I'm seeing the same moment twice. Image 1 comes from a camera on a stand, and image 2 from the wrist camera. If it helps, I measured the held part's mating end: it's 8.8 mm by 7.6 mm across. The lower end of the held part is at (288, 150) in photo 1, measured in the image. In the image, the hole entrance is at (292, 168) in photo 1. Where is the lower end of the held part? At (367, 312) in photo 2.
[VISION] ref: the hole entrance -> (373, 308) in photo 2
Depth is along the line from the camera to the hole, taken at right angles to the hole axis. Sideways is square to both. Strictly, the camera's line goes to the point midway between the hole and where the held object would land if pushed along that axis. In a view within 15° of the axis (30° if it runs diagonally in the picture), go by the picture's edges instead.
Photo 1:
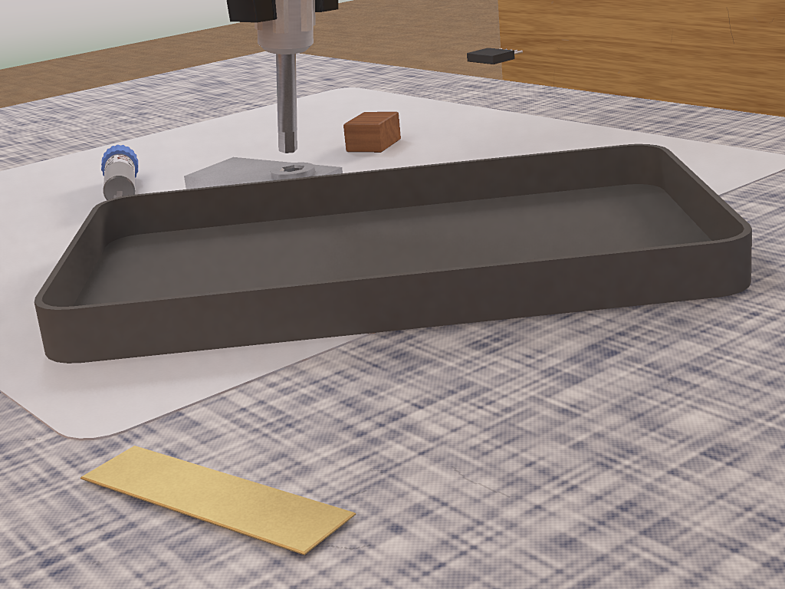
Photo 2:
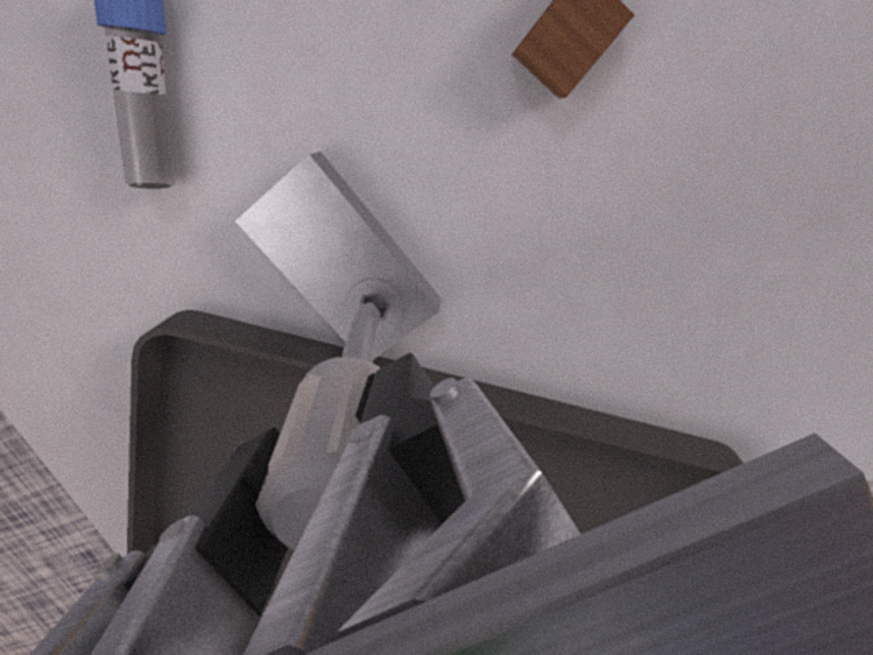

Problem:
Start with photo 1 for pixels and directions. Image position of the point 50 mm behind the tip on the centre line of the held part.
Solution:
(285, 41)

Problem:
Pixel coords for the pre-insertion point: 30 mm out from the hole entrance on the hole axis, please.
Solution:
(284, 103)

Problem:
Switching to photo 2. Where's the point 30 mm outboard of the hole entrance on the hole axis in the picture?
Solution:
(356, 342)

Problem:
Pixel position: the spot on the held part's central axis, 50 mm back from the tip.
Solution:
(348, 400)

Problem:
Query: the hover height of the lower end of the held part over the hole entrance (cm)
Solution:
0.80 cm

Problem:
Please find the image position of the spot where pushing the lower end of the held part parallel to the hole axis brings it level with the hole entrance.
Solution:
(371, 304)

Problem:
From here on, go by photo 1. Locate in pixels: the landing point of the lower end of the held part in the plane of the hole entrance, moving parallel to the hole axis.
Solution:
(290, 168)

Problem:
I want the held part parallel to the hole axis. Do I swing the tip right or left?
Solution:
Right

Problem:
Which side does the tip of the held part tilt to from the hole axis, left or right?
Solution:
Left

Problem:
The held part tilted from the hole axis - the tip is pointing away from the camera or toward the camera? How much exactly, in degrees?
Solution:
Away, 4.3°

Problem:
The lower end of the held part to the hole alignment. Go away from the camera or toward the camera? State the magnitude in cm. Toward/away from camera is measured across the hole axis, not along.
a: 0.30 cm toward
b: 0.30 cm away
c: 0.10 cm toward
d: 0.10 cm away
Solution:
c
